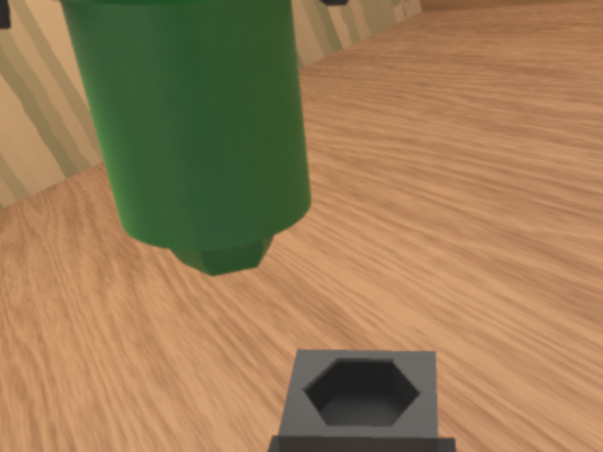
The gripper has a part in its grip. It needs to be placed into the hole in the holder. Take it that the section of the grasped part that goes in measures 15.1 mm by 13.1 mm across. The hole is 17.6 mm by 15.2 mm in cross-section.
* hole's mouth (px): [362, 390]
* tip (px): [227, 253]
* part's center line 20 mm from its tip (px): [199, 103]
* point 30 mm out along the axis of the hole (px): [356, 211]
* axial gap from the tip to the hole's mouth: 23.8 mm
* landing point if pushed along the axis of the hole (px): [248, 391]
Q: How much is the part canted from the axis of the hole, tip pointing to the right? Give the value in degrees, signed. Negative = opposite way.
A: 1
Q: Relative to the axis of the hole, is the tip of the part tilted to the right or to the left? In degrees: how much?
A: right, 1 degree
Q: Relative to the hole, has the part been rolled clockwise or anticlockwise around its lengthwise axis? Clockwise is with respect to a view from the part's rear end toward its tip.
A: anticlockwise
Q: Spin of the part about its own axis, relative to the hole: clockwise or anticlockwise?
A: anticlockwise
